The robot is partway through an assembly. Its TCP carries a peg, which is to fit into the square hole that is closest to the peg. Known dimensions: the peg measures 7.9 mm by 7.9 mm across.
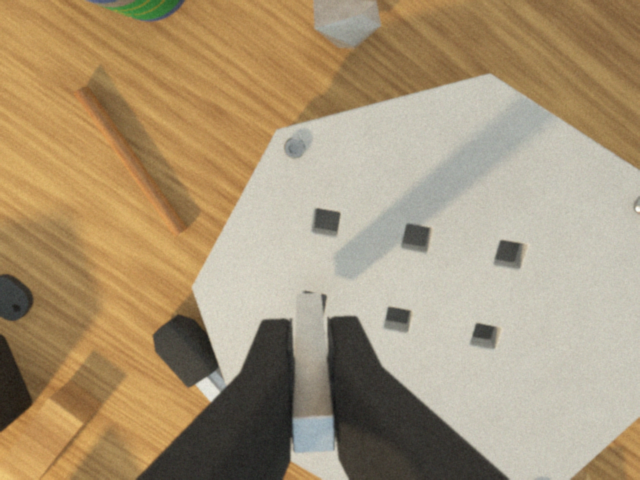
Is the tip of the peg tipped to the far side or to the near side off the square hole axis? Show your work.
If it were straight, the peg would be seen about 27° from end-on
It's seen about 23° from end-on
Its tail end leans 27 - 23 = 4° to the near side, so its tip points to the far side
Answer: Far side

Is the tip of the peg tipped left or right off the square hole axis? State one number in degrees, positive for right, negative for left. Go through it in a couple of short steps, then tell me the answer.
Tip at (309, 304)
50 mm back along its center line: (312, 398)
If it were straight, that would be at (274, 405)
The difference has a component of 33.6 px right
At about 4.67 px/mm, that's 33.6 / 4.67 = 7.2 mm
Its tail end leans asin(7.2 / 50) = 8° that way, so its tip points left
Answer: -8

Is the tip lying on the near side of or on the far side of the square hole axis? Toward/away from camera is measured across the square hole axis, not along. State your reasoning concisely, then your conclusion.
Tip at (309, 304), square hole at (313, 303)
Gap along the axis ≈ 7.2 mm
Pushed straight in, it lands at (312, 295)
Its miss has a component of 7.9 px to the near side
Scale that way ≈ 2.62 px/mm
Offset = 7.9 / 2.62 = 3.0 mm
Answer: Near side

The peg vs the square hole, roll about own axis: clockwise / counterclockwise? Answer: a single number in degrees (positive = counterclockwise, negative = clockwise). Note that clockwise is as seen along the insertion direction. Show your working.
Across its tip, its midline runs from (297, 304) to (321, 303)
Matched to the square hole, that would run from (297, 302) to (321, 305)
So it's rolled about 10° counterclockwise
Answer: 10

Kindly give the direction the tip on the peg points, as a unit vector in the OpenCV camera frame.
[-0.04, -0.25, 0.97]

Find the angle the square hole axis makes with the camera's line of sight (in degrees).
27°
